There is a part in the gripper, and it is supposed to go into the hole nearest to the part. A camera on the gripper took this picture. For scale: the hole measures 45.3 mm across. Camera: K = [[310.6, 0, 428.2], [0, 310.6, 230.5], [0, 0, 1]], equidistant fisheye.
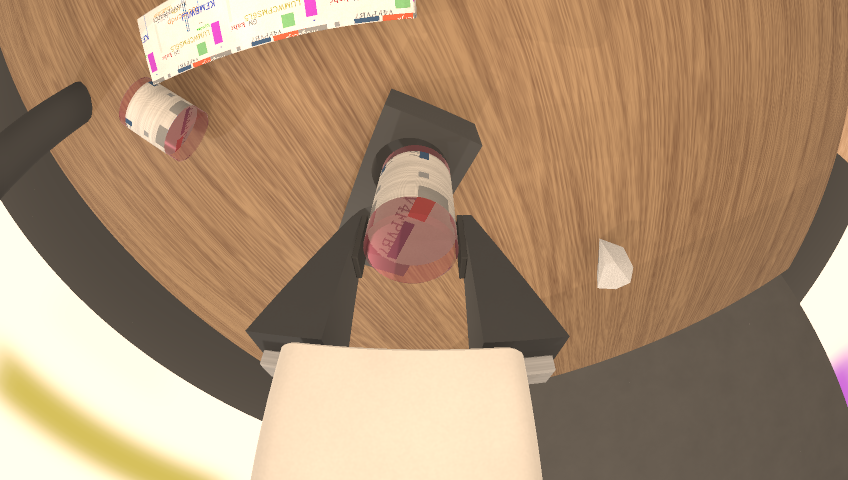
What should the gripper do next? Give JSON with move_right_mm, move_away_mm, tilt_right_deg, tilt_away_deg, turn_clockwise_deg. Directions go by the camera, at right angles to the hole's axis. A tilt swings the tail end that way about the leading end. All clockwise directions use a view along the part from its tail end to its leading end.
{"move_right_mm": -3.4, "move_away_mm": -0.4, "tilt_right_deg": 0, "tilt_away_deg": 1, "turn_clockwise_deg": 0}
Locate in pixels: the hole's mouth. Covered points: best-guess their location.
(410, 173)
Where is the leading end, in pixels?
(415, 174)
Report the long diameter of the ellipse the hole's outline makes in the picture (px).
77 px
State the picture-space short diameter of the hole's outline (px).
66 px
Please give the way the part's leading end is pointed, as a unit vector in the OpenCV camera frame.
[0.00, -0.64, 0.77]
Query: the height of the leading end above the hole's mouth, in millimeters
1 mm
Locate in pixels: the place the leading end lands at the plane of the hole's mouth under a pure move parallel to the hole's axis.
(415, 174)
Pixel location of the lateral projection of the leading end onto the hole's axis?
(410, 173)
